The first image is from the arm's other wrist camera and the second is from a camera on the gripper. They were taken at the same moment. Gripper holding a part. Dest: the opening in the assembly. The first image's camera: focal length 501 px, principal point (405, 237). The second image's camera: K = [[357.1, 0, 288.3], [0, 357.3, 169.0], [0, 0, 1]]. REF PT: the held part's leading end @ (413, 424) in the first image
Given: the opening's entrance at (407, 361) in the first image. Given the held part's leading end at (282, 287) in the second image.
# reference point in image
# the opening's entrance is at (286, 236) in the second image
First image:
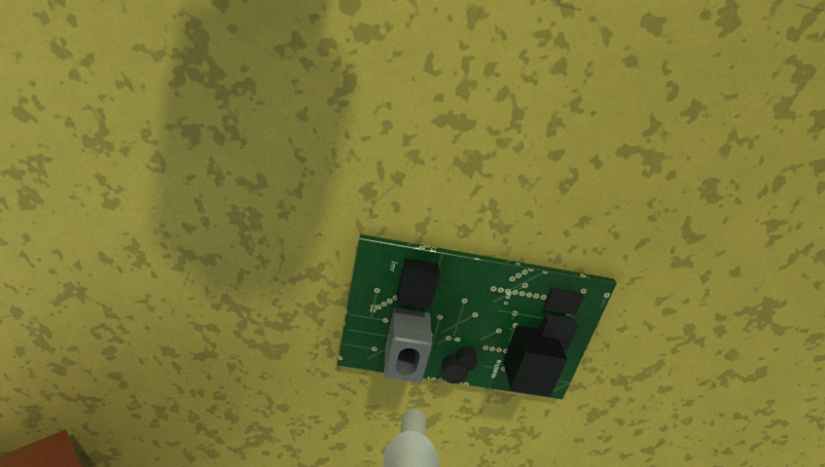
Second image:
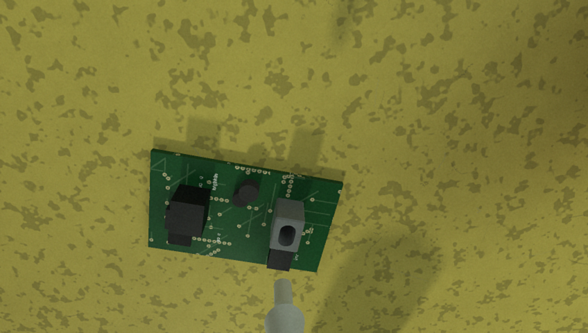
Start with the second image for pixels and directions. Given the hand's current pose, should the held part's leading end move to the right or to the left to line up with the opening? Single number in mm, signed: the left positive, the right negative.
-0.9
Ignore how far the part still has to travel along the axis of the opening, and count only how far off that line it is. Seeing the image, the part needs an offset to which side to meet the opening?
The right
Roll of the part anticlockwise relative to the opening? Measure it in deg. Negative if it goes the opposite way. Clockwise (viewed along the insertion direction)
11
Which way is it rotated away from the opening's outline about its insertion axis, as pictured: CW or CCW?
CCW
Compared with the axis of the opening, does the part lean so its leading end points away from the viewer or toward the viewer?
toward
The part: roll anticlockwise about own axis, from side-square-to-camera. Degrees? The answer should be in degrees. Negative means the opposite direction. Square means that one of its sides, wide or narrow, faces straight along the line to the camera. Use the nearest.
-2
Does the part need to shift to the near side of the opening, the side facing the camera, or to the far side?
near
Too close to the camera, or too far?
Too far.
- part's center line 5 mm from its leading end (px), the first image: (412, 446)
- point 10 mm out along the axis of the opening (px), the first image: (407, 399)
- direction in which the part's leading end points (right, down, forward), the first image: [0.06, -0.35, 0.93]
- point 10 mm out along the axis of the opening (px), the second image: (286, 261)
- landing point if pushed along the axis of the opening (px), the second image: (283, 240)
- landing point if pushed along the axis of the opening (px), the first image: (412, 355)
